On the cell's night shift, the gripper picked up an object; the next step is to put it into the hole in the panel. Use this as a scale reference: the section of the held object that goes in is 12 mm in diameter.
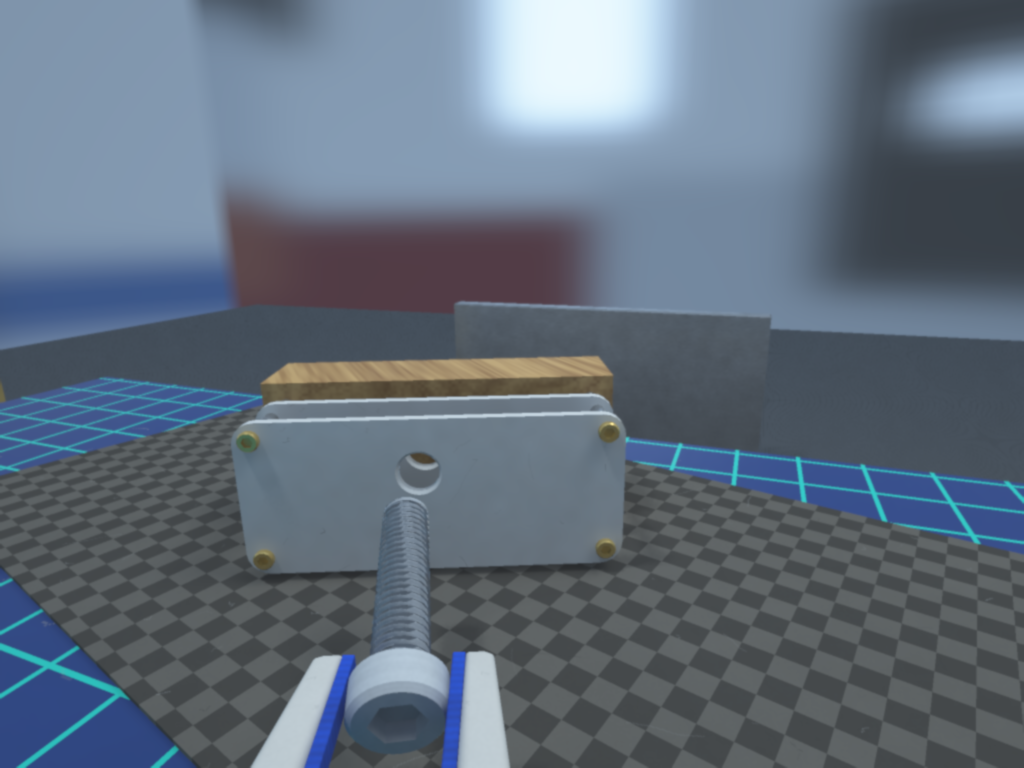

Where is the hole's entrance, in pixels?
(418, 473)

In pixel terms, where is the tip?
(405, 514)

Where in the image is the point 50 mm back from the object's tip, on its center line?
(399, 682)

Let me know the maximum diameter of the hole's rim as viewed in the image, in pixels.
42 px

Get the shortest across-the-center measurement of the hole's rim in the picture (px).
38 px

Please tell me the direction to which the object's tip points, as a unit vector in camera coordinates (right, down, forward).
[-0.13, -0.43, 0.89]

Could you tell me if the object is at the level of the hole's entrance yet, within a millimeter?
no

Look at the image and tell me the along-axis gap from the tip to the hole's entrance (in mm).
29.6 mm

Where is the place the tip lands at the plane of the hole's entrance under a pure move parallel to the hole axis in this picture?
(418, 469)

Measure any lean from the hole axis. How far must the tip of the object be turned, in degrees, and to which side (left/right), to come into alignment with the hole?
8.3 degrees, right

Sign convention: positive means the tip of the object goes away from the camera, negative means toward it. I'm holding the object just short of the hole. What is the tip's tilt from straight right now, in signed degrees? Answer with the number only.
-8.6

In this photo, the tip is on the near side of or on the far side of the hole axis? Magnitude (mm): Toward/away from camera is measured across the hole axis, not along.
near side, 1.2 mm
